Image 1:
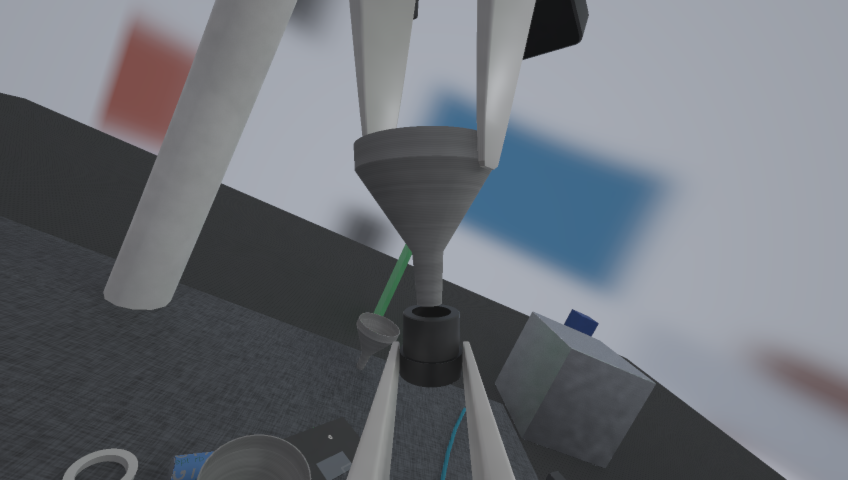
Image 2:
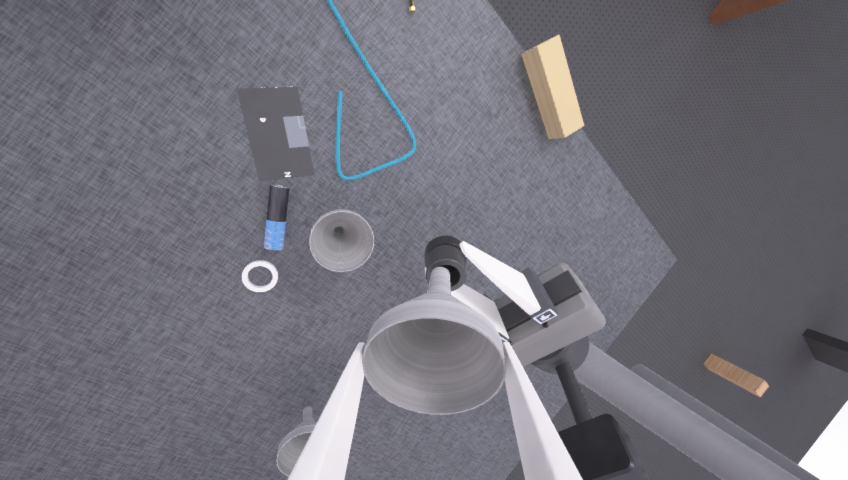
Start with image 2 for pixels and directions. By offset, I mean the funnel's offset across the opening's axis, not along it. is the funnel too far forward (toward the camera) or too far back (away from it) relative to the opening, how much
too far forward, 3.0 mm

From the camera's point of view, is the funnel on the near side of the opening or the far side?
The near side.

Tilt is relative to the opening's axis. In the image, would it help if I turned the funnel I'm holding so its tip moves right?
No

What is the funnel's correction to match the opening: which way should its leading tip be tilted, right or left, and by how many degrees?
Left, 3.4 degrees

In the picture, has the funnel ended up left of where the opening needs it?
Yes

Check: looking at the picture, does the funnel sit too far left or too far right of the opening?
Too far left
